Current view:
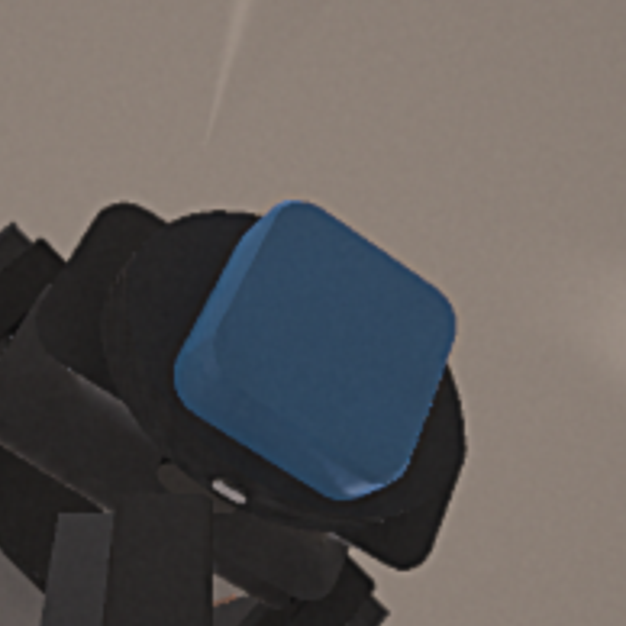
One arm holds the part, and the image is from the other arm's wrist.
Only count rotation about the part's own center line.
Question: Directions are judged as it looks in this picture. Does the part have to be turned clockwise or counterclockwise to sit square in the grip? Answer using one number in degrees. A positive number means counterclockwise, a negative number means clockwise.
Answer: -15
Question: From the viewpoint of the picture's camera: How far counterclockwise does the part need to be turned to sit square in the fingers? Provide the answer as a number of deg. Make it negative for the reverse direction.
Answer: -15
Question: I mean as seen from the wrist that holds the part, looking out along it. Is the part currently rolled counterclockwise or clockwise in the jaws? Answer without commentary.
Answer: clockwise
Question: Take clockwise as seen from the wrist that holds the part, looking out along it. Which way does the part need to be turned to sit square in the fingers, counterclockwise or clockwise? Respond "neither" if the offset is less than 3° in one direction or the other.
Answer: counterclockwise
